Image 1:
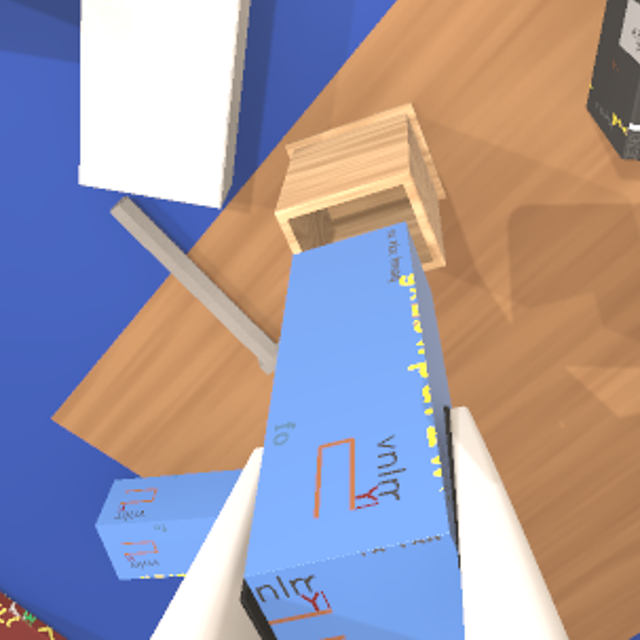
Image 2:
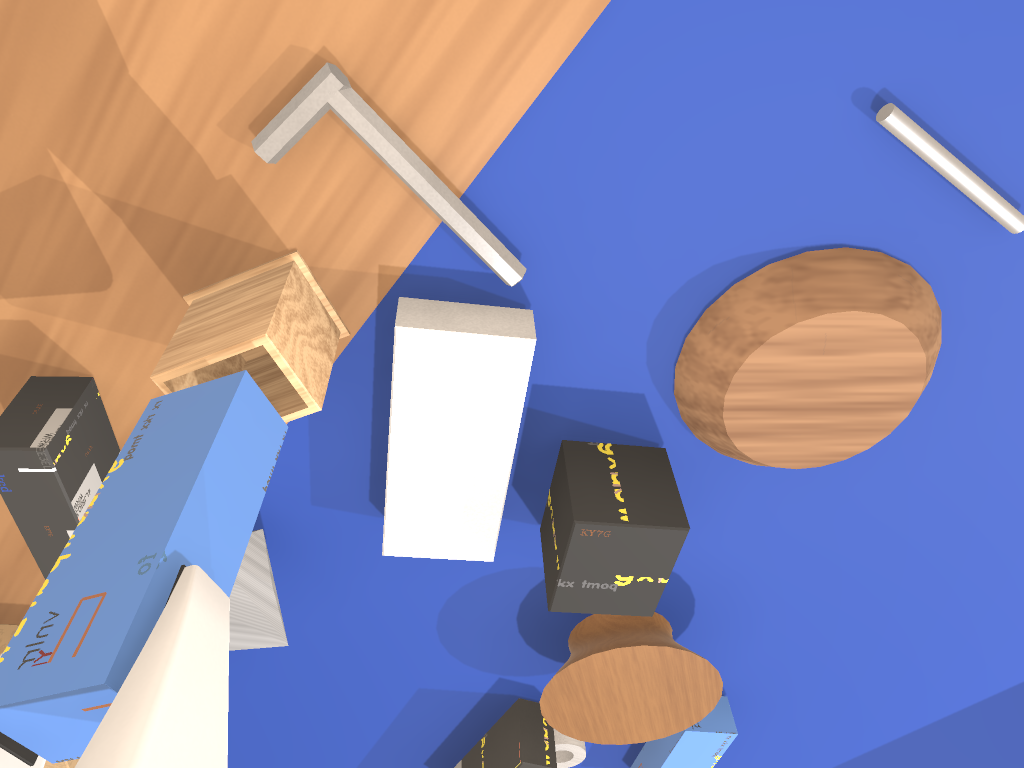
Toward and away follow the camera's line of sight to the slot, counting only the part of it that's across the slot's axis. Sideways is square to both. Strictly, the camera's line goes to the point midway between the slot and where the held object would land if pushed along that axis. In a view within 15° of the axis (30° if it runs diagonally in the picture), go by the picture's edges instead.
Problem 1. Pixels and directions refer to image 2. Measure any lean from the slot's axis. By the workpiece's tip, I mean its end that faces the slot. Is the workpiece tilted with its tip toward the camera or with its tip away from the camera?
It's tilted 2.6° with its tip toward the camera.

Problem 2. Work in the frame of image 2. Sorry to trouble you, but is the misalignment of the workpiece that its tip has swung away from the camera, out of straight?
No

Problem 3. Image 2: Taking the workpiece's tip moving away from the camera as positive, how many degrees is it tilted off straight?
-2.6°

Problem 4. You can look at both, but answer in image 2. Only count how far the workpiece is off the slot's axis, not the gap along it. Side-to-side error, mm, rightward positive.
-2 mm

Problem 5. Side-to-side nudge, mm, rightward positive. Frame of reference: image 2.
2 mm

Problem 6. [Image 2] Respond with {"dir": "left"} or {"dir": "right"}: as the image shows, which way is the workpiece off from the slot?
{"dir": "left"}

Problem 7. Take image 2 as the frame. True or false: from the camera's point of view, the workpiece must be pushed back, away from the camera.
True

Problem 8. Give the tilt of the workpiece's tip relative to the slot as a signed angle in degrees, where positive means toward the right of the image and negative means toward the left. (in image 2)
+1.7°

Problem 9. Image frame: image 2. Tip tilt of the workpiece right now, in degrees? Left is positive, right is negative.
-1.7°

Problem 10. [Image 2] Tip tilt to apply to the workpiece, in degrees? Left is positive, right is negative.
+1.7°

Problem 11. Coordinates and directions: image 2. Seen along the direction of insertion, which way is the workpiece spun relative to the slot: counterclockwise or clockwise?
It's spun clockwise.

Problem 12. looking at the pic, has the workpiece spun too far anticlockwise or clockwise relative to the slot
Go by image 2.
clockwise
